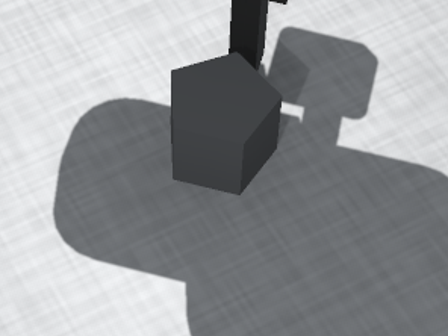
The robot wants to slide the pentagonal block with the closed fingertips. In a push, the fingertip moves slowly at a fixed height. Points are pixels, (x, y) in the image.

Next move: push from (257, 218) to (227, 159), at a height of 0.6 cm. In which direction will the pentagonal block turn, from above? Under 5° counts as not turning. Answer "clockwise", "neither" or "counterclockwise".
neither
